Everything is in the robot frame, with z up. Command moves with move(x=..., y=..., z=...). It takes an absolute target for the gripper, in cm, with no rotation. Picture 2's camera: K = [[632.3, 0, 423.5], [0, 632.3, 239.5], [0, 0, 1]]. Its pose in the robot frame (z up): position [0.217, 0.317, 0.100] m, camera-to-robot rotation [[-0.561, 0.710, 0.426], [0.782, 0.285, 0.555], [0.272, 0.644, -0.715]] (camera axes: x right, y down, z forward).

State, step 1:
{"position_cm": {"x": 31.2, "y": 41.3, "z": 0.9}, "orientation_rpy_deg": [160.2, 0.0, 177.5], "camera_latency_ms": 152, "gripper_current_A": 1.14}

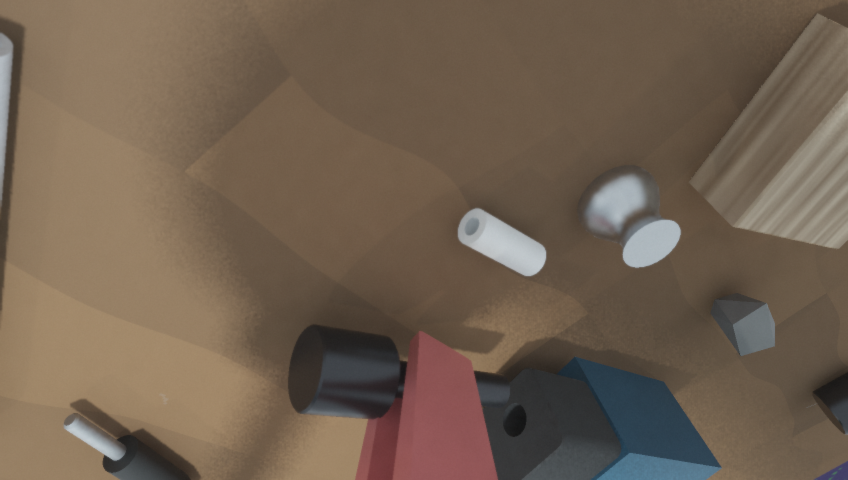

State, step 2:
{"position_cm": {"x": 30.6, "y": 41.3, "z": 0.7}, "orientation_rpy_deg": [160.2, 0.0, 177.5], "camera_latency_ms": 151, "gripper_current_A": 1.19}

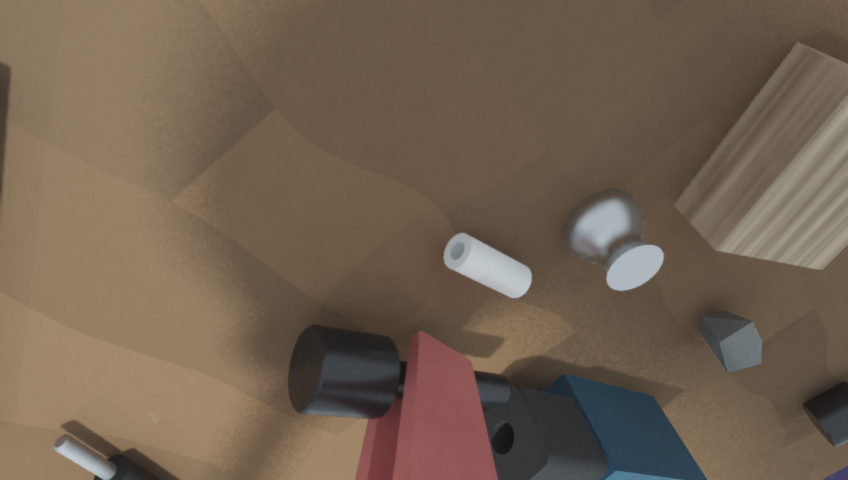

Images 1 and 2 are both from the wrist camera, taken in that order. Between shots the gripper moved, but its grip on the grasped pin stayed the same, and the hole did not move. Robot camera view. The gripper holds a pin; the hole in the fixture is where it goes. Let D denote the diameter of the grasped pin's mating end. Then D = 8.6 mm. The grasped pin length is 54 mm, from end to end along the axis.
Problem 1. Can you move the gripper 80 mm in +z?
move(x=30.6, y=41.3, z=8.7)
